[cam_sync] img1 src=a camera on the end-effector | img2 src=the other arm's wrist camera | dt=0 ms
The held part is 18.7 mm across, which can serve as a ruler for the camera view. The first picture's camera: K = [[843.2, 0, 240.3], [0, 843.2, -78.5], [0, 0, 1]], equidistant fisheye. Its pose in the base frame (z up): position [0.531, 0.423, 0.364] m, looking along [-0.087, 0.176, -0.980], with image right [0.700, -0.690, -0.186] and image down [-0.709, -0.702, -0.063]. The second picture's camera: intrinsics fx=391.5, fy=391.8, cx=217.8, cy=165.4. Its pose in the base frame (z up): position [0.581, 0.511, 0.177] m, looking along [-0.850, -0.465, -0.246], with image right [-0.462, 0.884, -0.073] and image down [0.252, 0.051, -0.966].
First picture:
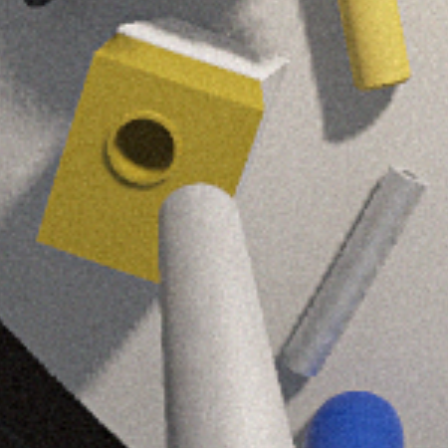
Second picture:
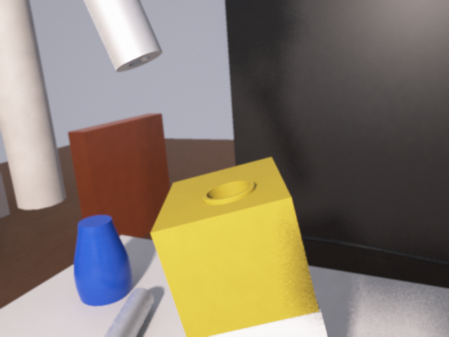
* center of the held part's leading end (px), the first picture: [198, 220]
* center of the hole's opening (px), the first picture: [143, 148]
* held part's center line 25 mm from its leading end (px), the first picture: [205, 275]
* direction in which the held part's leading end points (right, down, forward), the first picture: [-0.10, -0.13, 0.99]
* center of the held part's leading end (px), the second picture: [139, 61]
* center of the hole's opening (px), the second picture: [228, 189]
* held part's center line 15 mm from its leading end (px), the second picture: [122, 23]
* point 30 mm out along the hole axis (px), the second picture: [208, 120]
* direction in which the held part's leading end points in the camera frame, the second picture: [0.40, 0.91, 0.14]
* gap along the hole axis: 0.059 m
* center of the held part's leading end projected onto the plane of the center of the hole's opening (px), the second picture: [184, 204]
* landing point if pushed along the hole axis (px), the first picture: [208, 152]
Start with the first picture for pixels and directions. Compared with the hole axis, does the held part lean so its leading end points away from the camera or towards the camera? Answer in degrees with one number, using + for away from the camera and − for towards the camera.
-5
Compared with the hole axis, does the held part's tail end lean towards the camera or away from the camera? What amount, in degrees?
5 degrees away
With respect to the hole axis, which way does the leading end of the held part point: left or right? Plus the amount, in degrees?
8 degrees left
